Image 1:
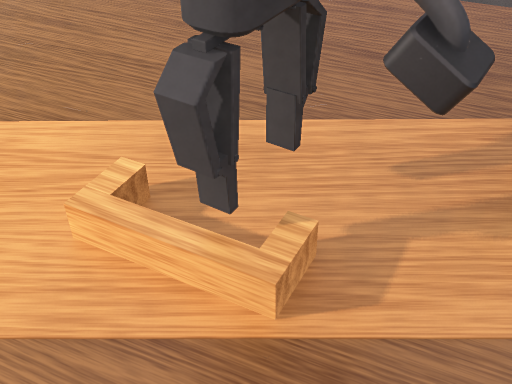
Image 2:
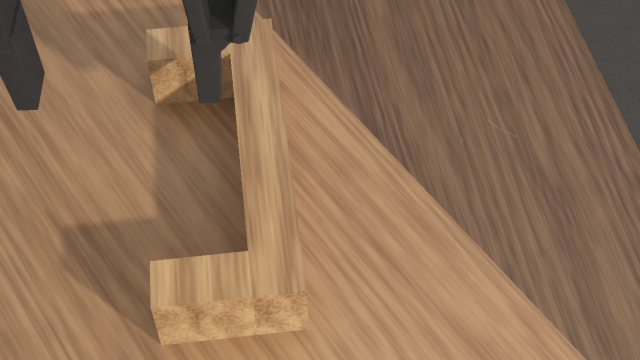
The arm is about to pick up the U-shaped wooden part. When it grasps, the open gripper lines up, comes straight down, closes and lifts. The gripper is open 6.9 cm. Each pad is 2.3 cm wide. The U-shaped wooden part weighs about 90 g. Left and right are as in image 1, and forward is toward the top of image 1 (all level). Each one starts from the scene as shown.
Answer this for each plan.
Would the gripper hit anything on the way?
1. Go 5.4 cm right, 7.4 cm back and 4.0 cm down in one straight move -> Yes.
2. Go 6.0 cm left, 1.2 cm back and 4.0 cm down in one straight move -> Yes.
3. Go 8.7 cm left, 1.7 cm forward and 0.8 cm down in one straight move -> No.
